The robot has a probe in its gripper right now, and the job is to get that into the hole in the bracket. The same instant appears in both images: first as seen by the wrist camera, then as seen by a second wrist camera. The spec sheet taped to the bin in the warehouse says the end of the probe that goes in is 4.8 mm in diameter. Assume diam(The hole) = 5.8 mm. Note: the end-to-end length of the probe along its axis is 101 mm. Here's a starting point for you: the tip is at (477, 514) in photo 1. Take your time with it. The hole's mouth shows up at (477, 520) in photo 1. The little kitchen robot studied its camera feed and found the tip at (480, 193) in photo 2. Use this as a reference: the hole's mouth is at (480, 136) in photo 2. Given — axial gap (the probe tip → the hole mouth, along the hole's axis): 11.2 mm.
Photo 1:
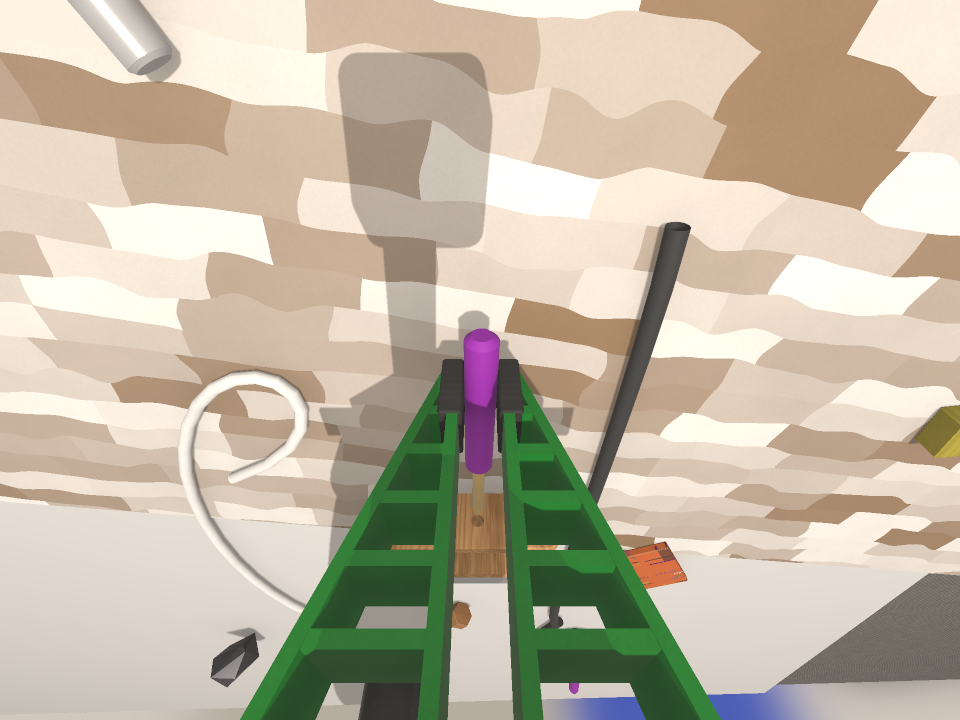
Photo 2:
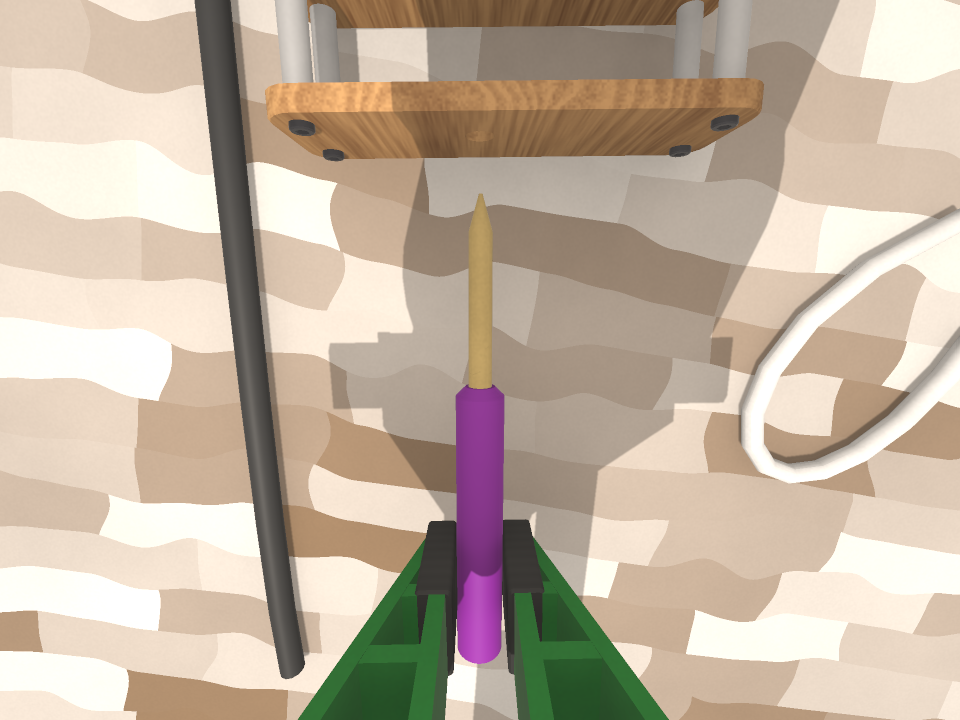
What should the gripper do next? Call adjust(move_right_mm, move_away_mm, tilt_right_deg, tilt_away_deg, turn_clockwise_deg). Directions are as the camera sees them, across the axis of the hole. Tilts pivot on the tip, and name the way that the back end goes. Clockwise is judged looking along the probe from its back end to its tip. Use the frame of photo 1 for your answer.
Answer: adjust(0.0, 3.1, -1, 2, 0)
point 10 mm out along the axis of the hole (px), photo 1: (477, 509)
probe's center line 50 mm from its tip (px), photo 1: (479, 446)
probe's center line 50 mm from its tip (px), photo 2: (480, 442)
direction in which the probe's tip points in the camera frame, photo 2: [0.00, -0.99, -0.16]
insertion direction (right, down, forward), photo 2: [-0.01, -0.98, -0.18]
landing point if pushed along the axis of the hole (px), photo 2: (479, 130)
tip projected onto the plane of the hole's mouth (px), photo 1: (477, 527)
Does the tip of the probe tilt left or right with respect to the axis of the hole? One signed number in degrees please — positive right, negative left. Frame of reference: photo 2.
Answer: 1
